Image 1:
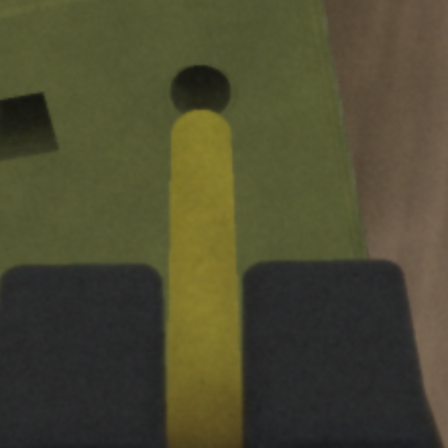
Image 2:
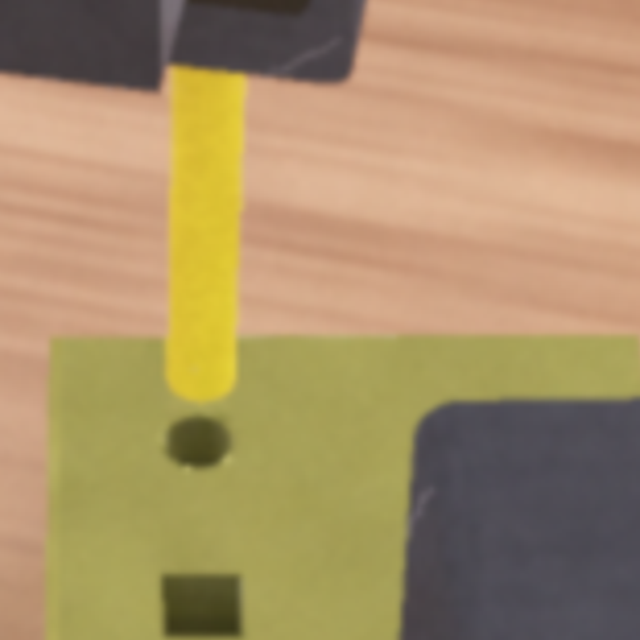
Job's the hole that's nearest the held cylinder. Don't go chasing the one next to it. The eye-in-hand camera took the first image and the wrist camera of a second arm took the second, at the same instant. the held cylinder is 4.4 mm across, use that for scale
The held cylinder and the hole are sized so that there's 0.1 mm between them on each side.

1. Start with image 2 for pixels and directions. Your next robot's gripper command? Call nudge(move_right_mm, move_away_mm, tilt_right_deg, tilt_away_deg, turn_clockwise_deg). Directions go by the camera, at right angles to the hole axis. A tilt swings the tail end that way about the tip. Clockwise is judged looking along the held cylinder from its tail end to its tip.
nudge(-0.1, 0.0, 0, 0, 0)
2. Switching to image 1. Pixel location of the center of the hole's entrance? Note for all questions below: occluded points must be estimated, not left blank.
(200, 94)
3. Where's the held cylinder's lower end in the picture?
(201, 133)
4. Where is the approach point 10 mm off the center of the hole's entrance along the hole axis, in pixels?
(201, 161)
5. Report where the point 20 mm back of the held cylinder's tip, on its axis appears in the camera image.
(203, 286)
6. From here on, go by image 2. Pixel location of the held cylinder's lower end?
(201, 379)
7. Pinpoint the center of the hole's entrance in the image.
(198, 437)
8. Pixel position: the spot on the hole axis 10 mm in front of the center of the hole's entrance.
(200, 337)
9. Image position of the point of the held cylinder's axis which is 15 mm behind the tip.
(205, 221)
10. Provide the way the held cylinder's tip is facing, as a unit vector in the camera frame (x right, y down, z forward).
[0.01, 0.67, 0.75]
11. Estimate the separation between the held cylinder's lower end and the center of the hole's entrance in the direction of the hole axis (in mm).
5.9
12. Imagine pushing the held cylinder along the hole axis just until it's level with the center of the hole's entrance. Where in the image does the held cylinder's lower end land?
(199, 437)
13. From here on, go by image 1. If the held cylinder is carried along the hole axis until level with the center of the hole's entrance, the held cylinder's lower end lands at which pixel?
(200, 95)
